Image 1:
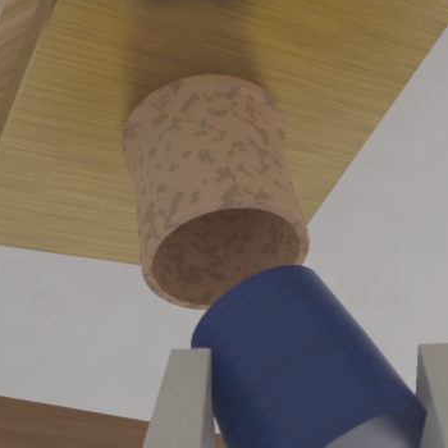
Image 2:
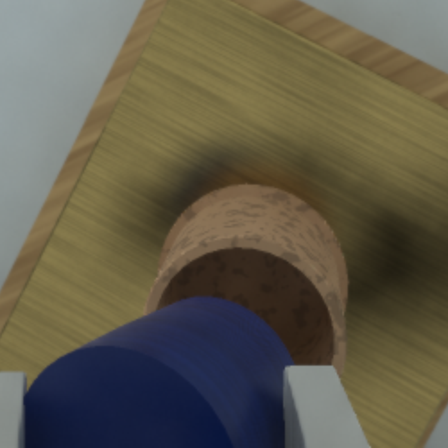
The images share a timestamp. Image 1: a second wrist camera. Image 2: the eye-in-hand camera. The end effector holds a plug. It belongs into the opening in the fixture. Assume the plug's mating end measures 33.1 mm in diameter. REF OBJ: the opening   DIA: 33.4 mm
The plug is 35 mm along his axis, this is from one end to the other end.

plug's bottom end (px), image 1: (258, 317)
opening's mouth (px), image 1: (227, 259)
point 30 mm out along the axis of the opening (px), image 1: (251, 382)
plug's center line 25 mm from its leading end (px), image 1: (319, 424)
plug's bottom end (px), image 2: (214, 385)
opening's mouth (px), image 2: (242, 337)
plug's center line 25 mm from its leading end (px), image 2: (153, 445)
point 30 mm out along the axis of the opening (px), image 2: (231, 403)
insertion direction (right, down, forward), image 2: [0.18, -0.02, 0.98]
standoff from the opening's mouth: 1.8 cm
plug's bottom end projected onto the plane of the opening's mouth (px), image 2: (222, 348)
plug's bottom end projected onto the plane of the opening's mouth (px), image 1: (243, 249)

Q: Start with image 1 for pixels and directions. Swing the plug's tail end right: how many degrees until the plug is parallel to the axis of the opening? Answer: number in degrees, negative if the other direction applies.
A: -16

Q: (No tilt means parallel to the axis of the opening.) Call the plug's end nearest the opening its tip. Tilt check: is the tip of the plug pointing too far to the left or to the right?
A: left

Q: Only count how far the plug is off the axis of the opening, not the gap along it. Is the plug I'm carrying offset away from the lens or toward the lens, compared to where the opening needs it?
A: It's offset toward the lens.

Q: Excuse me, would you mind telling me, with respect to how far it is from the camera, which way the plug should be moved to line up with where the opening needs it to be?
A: Farther from the camera

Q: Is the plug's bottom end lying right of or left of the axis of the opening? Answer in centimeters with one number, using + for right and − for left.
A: 0.4

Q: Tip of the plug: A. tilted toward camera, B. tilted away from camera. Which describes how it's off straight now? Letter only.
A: A

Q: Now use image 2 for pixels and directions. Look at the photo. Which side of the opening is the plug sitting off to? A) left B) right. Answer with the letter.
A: A

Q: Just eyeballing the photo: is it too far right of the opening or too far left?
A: It's too far left.
